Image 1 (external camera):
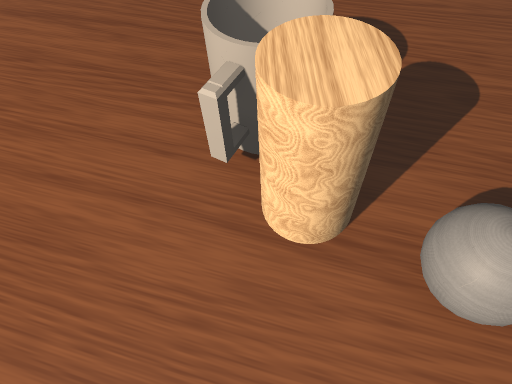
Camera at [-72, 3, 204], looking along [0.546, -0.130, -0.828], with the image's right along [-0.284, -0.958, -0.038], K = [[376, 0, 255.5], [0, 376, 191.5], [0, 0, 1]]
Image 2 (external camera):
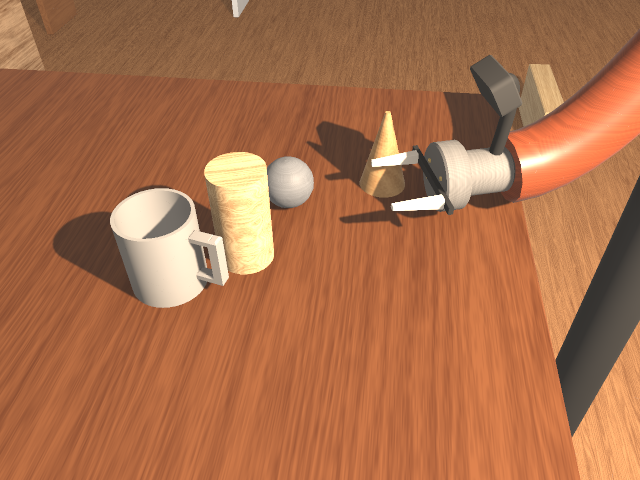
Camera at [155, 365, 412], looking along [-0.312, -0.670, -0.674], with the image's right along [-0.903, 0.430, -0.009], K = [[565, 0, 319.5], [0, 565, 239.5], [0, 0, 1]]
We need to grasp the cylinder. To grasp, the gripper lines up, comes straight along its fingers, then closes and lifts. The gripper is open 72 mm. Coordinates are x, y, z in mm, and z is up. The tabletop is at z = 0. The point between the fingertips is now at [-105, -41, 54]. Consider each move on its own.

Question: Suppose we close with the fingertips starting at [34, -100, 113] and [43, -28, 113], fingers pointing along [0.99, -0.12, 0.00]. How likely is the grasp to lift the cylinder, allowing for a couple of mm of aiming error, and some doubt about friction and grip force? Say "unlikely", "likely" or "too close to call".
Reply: unlikely

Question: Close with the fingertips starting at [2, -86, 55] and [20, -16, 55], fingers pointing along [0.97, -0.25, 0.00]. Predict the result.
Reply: The fingers miss it, and close on air.
